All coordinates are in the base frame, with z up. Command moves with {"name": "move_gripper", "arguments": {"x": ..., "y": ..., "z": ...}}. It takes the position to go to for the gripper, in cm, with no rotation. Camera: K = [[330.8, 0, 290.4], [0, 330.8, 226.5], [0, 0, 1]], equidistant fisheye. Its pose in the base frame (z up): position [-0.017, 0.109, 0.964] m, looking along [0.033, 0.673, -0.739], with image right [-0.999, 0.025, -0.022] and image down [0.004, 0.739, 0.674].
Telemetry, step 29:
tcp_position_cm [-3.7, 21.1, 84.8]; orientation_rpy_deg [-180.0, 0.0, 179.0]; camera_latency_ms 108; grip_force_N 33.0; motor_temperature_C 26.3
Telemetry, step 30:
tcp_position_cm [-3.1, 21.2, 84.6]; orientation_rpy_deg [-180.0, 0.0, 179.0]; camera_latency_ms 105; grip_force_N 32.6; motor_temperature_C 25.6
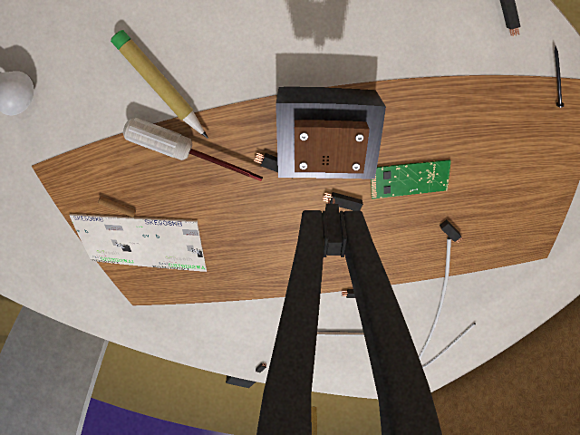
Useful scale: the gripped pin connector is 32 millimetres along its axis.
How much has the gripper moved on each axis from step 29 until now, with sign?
[0.6, 0.1, -0.2]
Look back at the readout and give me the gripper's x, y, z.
[-3.1, 21.2, 84.6]
